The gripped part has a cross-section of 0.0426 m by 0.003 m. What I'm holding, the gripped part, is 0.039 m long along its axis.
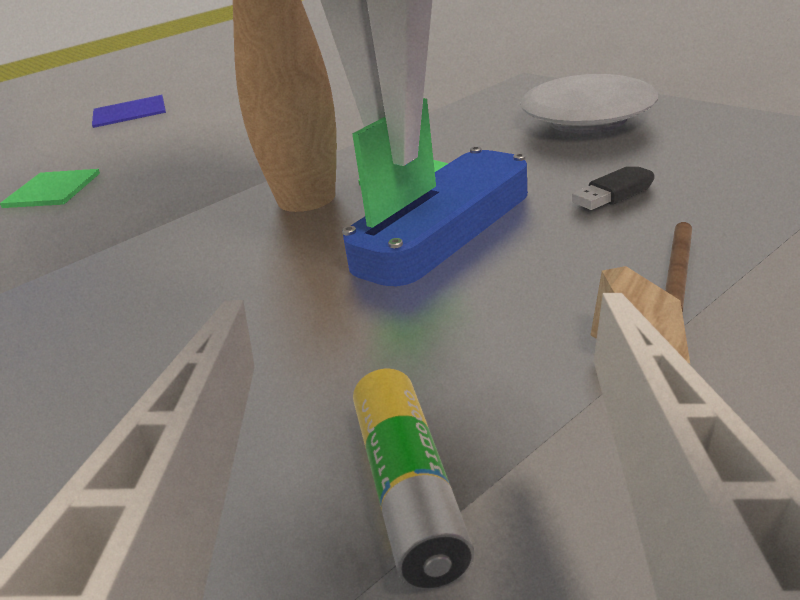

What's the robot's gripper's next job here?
It's lined up and straight, so slide it straight in.
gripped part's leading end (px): (402, 205)
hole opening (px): (403, 211)
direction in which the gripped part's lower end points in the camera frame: [0.12, 0.84, 0.52]
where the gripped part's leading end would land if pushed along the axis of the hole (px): (403, 212)
